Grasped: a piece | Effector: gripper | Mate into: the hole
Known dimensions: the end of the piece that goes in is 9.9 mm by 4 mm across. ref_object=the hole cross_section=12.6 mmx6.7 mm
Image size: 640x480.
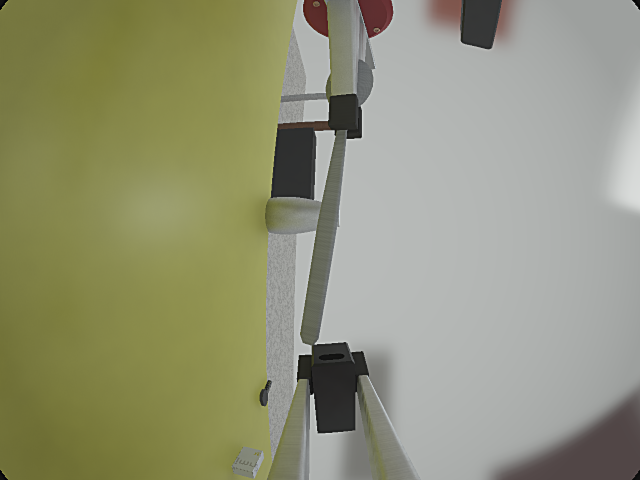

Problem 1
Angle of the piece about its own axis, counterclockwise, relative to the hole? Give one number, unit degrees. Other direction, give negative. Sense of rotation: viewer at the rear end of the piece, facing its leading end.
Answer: -21

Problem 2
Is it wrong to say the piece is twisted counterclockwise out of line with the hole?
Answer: Yes

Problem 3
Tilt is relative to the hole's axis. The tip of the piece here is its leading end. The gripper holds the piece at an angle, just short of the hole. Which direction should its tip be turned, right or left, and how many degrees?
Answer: Right, 12 degrees

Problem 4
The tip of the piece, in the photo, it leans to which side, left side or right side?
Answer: left

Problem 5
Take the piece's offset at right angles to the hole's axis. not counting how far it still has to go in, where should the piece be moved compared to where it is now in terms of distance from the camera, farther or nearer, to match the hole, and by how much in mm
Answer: nearer, 7.0 mm

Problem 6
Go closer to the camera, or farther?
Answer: Closer.

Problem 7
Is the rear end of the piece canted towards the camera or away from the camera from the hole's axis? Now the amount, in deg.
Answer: towards, 1°

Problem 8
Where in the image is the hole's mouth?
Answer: (331, 356)

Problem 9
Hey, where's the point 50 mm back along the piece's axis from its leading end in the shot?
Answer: (323, 246)

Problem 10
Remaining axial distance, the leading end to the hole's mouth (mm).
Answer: 5.1 mm

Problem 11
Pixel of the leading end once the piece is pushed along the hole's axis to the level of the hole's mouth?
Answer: (308, 352)

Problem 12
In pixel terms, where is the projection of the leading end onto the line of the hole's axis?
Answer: (331, 347)

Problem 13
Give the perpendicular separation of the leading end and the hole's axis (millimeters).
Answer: 13.3 mm
